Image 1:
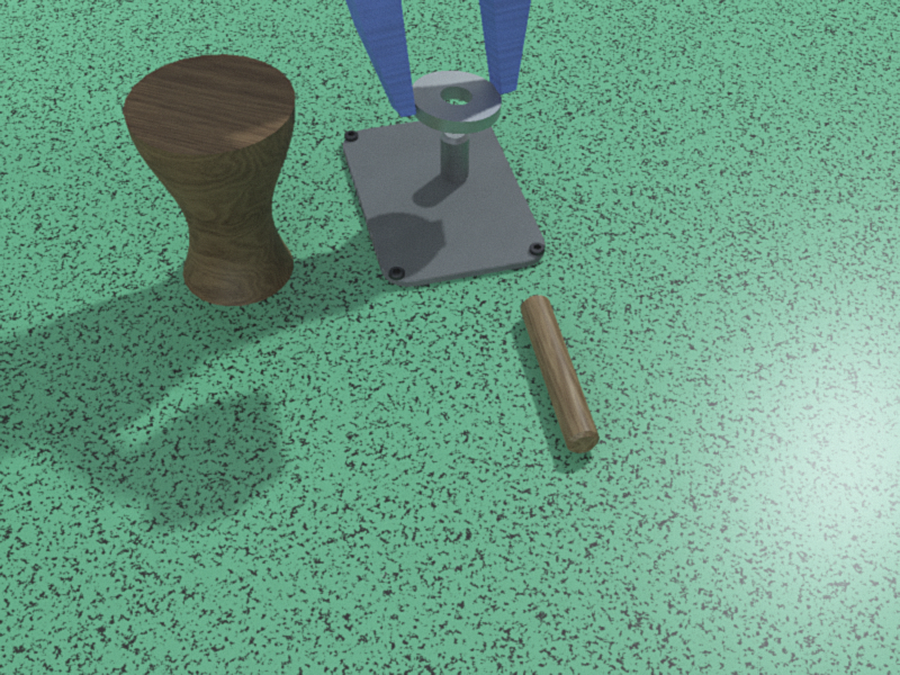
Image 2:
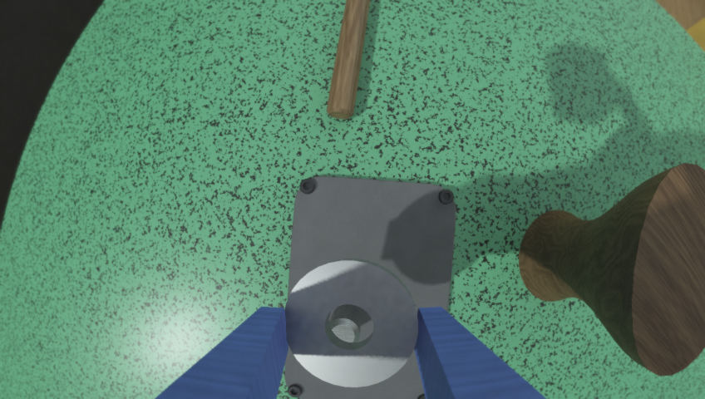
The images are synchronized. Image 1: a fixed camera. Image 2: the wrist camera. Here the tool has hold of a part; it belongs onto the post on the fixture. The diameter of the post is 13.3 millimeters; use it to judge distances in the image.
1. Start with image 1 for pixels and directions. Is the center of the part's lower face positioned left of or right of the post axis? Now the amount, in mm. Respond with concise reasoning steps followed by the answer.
Leading end at (455, 108), post at (455, 131)
Gap along the axis ≈ 22.6 mm
Pushed straight on, it lands at (454, 150)
Its miss has a component of 0.3 px left
Scale that way ≈ 2.24 px/mm
Offset = 0.3 / 2.24 = 0.1 mm
So: left, 0.1 mm

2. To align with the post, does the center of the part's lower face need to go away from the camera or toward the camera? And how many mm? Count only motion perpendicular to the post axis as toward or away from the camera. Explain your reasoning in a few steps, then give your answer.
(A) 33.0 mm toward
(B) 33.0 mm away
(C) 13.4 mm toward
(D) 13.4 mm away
Image 1: leading end at (455, 108), post at (455, 131)
Image 2: leading end at (352, 321), post at (342, 336)
Let g be the gap along the axis, d the offset away from image 1's camera, and s the offset to the right in image 1
s ≈ -0.1 mm
In image 1 it looks 10.0 mm out along the axis: 0.8 g + 0.6 d = 10.0
In image 2 it looks -5.0 mm out along the axis: 0.33 g + 0.93 d - 0.13 s = -5.0
Solving: g = 22.5 mm, d = -13.4 mm
So: D

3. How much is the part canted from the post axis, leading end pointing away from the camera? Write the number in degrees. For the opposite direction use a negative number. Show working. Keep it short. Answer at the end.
If it were straight, the part would be seen about 54° from end-on
It's seen about 57° from end-on
Its rear end leans 57 - 54 = 3° away from the camera, so its leading end points toward the camera
So: -3

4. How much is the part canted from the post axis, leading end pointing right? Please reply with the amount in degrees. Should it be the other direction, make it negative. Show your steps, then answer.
Leading end at (455, 108)
10 mm back along its center line: (457, 88)
If it were straight, that would be at (455, 88)
The difference has a component of 2.0 px right
At about 2.37 px/mm, that's 2.0 / 2.37 = 0.8 mm
Its rear end leans asin(0.8 / 10) = 5° that way, so its leading end points left
So: -5
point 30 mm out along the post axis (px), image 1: (455, 75)
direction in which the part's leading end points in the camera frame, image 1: [-0.10, 0.71, 0.70]
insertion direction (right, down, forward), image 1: [-0.01, 0.68, 0.73]
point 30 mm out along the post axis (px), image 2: (334, 368)
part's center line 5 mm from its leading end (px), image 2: (349, 326)
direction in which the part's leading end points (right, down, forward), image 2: [0.13, 0.08, 0.99]
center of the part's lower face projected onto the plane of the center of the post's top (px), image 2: (354, 304)
